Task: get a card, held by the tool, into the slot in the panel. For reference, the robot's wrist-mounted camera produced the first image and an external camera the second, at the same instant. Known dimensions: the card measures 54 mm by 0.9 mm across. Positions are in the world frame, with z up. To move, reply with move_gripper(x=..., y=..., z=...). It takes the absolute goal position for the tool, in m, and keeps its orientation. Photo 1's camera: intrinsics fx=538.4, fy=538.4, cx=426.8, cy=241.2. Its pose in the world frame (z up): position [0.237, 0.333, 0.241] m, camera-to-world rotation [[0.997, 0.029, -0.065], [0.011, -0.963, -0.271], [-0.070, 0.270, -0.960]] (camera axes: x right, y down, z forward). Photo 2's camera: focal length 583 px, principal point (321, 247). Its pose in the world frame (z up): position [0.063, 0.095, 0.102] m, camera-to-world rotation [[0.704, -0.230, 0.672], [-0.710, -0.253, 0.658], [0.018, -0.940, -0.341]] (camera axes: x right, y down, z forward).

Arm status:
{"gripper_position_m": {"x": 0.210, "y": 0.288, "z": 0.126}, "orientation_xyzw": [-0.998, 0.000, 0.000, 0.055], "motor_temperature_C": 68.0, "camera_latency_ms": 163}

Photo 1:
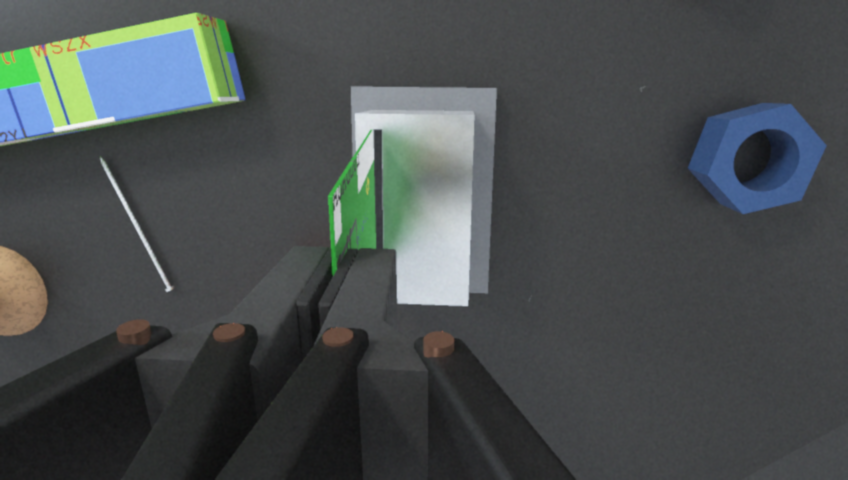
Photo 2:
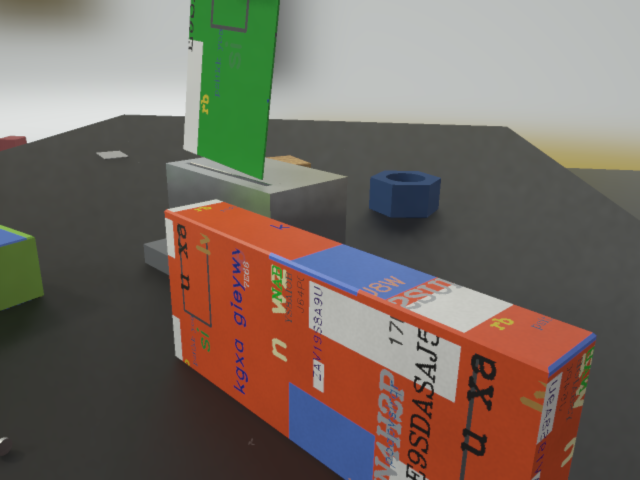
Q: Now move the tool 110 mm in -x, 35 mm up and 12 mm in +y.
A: move_gripper(x=0.100, y=0.300, z=0.161)
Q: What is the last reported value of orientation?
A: [-0.998, 0.000, 0.000, 0.055]
